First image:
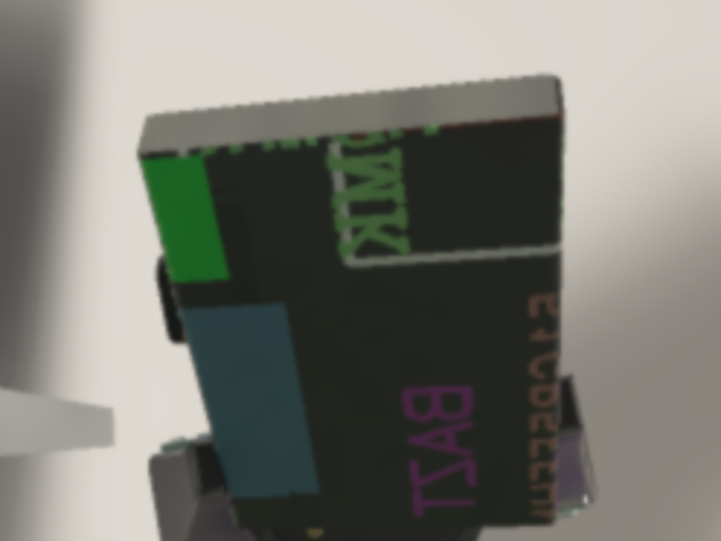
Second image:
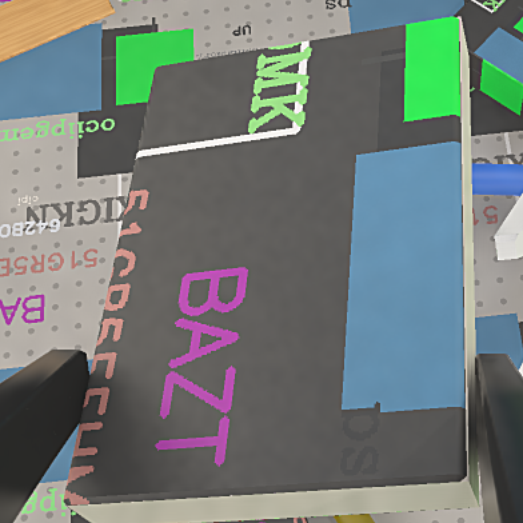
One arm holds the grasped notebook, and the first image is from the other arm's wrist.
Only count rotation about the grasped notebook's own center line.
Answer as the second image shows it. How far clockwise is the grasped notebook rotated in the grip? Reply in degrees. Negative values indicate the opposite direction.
-11.5

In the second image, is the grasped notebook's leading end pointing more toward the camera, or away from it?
Away

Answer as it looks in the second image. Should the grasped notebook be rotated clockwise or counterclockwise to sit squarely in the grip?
Clockwise
